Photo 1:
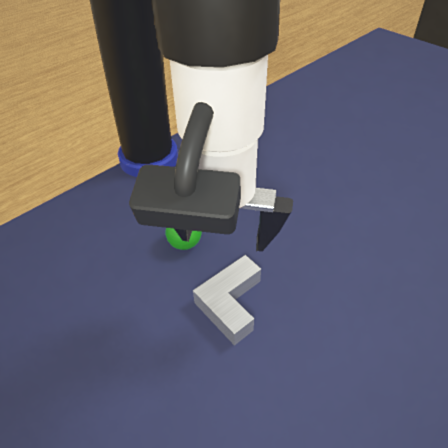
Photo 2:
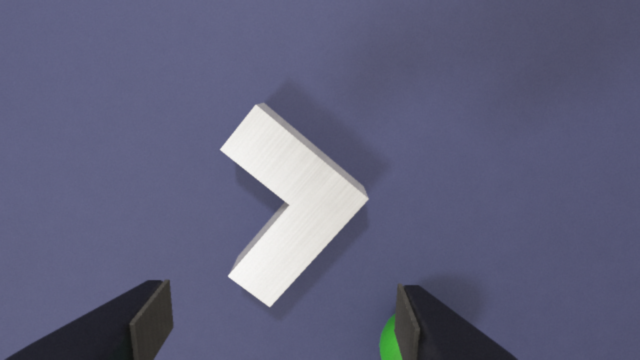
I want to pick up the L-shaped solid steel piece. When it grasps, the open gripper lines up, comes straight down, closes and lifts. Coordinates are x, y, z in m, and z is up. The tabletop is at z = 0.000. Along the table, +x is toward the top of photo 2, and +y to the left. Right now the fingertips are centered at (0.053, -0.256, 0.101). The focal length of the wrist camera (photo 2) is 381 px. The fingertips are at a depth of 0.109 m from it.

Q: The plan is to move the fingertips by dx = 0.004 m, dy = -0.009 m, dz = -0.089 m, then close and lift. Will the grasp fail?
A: No
